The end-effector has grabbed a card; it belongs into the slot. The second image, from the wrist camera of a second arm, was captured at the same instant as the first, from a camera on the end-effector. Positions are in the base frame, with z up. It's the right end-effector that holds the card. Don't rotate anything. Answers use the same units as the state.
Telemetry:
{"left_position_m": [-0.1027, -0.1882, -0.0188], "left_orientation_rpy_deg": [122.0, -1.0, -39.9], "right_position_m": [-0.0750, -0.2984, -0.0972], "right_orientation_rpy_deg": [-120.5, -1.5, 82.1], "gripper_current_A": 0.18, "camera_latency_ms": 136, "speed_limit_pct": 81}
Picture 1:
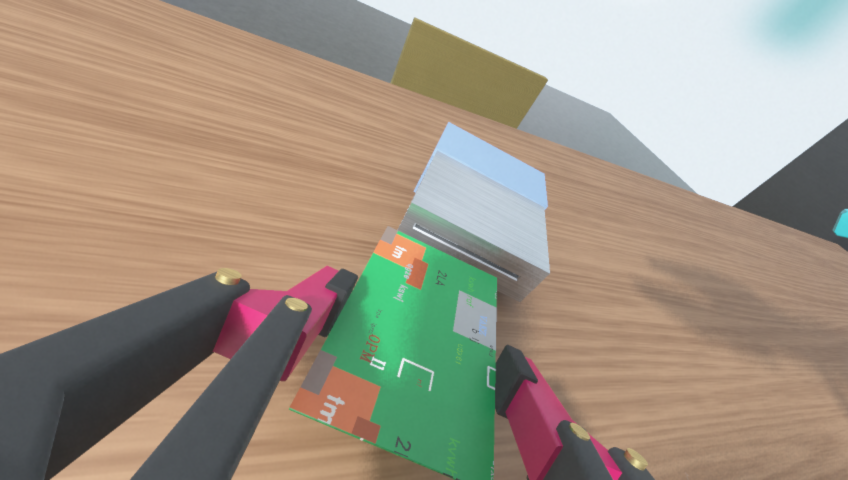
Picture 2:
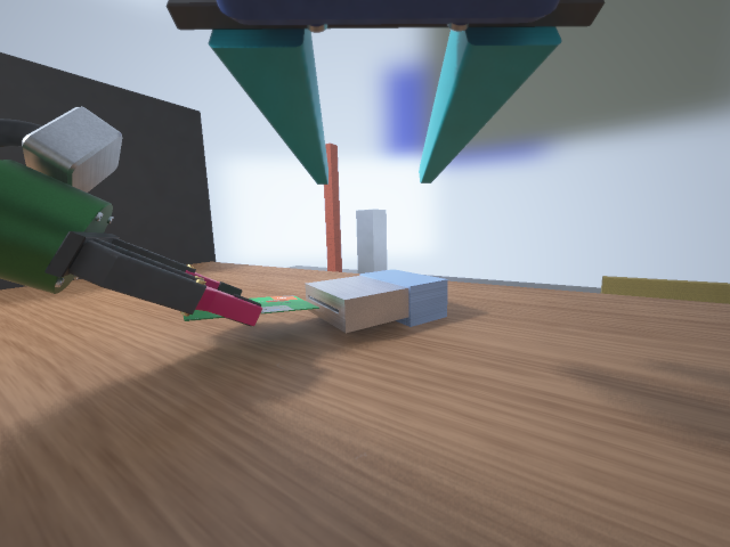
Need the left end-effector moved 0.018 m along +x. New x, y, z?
[-0.0847, -0.1882, -0.0188]
